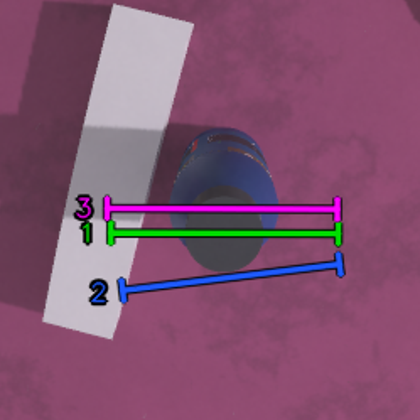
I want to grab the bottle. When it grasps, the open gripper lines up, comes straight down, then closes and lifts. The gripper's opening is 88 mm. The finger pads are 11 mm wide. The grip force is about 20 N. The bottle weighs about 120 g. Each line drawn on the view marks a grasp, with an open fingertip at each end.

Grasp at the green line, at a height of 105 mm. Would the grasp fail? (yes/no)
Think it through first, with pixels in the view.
Open fingertips: [110, 232] and [338, 233]
Way in: clear.
The fingers overlap it by 21 mm from their tips.
Width at the pads: 27 mm
Once gripped, the pads press on it about 5° from head-on.
Weight: about 120 g
Center of mass: [223, 191], 5 mm horizontally from the middle of where it's gripped
The pads can hold that.
Answer: no
